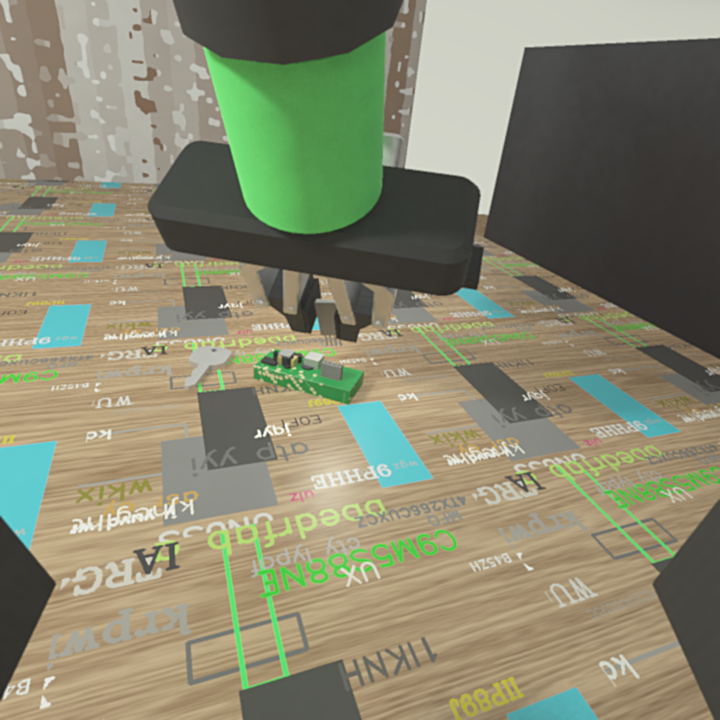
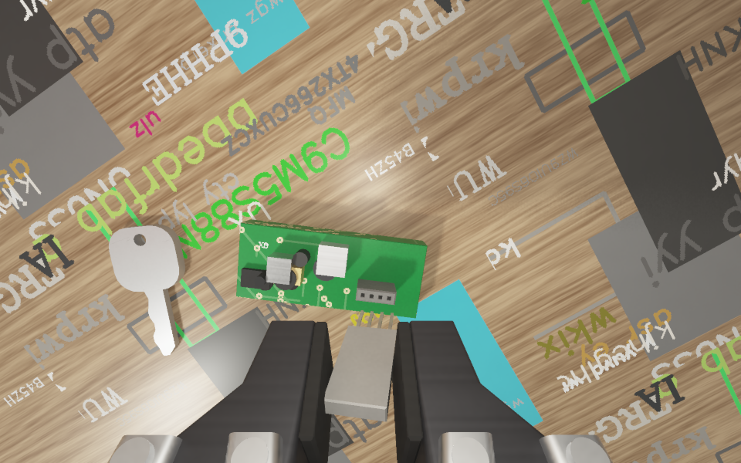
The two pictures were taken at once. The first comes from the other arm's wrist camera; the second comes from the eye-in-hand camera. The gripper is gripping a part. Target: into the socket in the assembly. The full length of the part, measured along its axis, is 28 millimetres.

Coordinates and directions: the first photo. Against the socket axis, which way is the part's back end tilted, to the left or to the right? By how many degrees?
12° left

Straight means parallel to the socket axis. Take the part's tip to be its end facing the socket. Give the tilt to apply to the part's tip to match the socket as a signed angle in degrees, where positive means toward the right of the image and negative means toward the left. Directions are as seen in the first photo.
-12°

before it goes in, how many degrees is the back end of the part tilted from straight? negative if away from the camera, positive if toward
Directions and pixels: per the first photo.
+11°

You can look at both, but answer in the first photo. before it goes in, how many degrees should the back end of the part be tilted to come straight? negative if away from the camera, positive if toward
-11°

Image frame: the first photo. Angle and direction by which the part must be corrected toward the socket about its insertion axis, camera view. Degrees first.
7° clockwise

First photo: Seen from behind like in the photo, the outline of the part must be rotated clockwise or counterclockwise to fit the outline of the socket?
clockwise
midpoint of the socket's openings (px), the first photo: (332, 363)
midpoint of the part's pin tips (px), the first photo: (334, 345)
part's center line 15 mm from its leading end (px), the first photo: (329, 322)
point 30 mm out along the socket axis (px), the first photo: (336, 312)
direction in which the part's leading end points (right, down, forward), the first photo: [0.11, 0.77, 0.63]
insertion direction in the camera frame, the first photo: [-0.10, 0.87, 0.48]
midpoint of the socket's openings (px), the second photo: (376, 296)
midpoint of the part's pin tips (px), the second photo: (377, 312)
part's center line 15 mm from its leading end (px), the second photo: (367, 355)
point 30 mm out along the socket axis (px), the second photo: (379, 352)
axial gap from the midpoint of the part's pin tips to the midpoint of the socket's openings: 11.1 mm
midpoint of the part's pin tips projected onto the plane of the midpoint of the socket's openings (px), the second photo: (376, 297)
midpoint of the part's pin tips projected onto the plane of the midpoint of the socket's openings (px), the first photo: (332, 363)

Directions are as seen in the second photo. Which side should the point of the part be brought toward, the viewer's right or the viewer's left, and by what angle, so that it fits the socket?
The viewer's left, 10°

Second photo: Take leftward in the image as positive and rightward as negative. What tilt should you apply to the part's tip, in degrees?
10°
